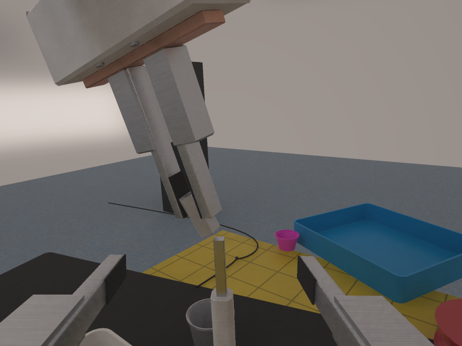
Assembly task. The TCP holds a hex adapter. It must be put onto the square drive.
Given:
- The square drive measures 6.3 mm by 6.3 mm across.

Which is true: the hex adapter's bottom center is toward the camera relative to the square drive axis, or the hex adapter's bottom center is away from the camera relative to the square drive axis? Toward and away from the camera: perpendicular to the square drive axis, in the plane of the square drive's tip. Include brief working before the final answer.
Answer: Bottom at [209, 231], square drive at [218, 238]
Gap along the axis ≈ 3.2 mm
Pushed straight on, it lands at [210, 235]
Its miss has a component of 3.3 px away from the camera
Scale that way ≈ 0.67 px/mm
Offset = 3.3 / 0.67 = 4.9 mm
Answer: away

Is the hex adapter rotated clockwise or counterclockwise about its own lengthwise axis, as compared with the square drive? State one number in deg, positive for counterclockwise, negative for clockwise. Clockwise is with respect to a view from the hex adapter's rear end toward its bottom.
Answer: +26

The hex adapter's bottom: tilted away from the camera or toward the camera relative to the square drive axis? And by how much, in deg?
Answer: toward, 3°

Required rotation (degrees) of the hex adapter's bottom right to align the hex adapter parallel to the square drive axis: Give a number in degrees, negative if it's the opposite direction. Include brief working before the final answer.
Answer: Bottom at [209, 231]
20 mm back along its center line: [194, 203]
If it were straight, that would be at [208, 200]
The difference has a component of 13.9 px left
At about 1.65 px/mm, that's 13.9 / 1.65 = 8.4 mm
Its rear end leans asin(8.4 / 20) = 25° that way, so its bottom points right
Answer: -25
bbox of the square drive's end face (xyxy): [213, 236, 224, 240]
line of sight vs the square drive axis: 66°
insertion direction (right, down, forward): [0.05, 0.97, 0.22]
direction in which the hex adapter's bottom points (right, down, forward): [0.46, 0.87, 0.18]
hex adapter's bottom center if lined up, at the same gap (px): [218, 233]
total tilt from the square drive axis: 25°
